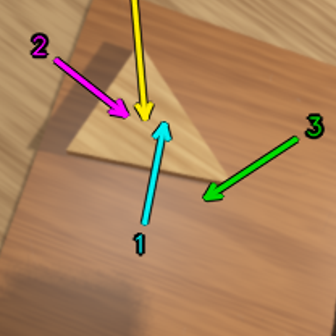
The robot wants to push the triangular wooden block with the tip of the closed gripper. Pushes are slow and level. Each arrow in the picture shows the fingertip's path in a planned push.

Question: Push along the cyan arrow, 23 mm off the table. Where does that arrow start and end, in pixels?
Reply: From [144, 222] to [164, 124]

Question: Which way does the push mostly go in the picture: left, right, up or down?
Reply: up

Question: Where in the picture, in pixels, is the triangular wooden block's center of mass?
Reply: [145, 128]

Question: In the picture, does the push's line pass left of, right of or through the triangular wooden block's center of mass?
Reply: Right of it

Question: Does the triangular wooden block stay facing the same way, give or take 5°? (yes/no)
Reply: no
